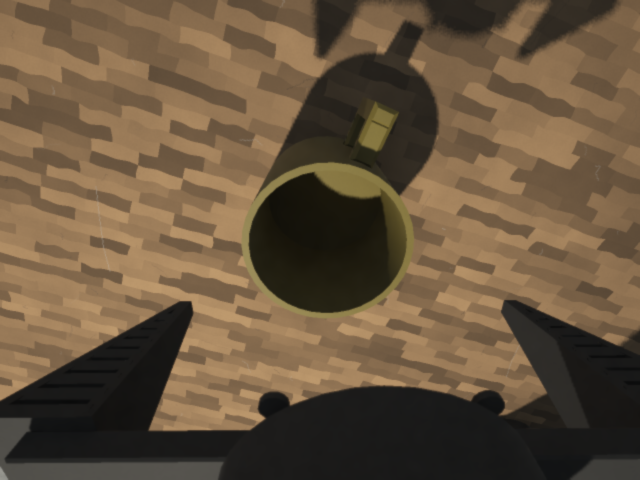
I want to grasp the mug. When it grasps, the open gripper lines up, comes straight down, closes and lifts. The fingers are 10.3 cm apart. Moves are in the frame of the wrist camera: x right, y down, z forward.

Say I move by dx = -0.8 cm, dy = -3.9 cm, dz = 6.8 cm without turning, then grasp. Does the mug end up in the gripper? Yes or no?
Yes

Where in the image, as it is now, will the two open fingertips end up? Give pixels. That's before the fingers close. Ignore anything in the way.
(224, 208) and (418, 208)

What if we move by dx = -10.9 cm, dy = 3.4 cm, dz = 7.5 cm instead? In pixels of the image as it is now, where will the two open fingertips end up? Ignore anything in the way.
(43, 343) and (231, 342)
